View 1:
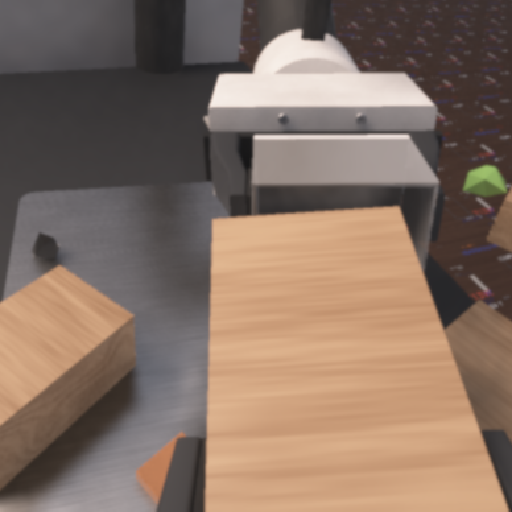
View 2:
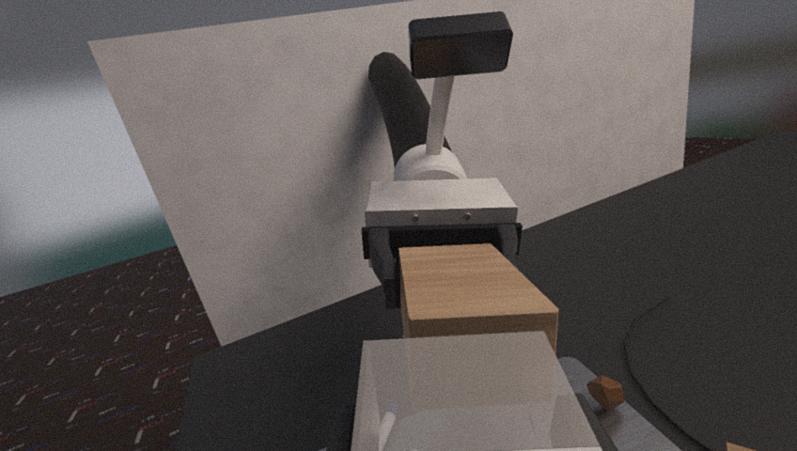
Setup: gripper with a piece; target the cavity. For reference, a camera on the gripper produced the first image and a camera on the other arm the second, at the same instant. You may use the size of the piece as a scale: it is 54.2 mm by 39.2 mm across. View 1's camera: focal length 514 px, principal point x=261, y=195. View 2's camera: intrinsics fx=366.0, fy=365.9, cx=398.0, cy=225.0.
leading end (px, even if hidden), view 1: x=304, y=255
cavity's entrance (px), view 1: x=341, y=241
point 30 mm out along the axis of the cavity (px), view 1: x=354, y=300
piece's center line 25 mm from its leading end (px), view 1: x=314, y=322
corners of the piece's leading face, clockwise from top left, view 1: x=215, y=218, x=395, y=206, x=380, y=285, x=227, y=296
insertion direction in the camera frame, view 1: [0.01, -0.47, 0.88]
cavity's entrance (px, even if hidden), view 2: x=452, y=380
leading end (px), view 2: x=483, y=362
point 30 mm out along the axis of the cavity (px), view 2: x=443, y=321
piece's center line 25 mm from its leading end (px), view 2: x=468, y=328
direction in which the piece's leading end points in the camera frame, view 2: [0.04, 0.23, -0.97]
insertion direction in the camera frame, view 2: [0.00, 0.47, -0.88]
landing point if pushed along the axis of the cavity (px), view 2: x=488, y=379
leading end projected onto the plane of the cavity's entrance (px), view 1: x=303, y=242
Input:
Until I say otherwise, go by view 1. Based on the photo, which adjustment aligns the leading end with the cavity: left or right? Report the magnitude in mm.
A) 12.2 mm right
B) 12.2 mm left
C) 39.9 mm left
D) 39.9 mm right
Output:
A
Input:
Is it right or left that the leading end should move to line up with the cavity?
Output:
right
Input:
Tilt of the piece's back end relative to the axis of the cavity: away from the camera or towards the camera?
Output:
away
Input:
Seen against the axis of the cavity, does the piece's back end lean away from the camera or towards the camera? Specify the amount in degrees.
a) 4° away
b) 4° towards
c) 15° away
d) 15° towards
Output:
c
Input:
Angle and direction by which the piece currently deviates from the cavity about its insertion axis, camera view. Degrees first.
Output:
2° counterclockwise
